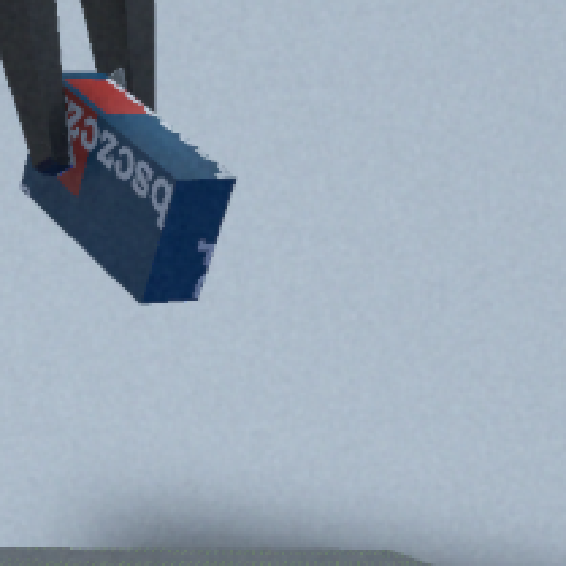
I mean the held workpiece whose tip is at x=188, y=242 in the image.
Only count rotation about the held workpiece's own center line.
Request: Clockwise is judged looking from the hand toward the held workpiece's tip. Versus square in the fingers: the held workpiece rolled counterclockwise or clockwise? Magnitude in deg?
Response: Clockwise, 9 degrees

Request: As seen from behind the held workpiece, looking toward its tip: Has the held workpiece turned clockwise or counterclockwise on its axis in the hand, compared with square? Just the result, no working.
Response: Clockwise

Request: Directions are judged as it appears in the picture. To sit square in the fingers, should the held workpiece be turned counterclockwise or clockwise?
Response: Clockwise

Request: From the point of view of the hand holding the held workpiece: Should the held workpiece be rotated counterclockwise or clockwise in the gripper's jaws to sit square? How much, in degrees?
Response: Counterclockwise, 9 degrees
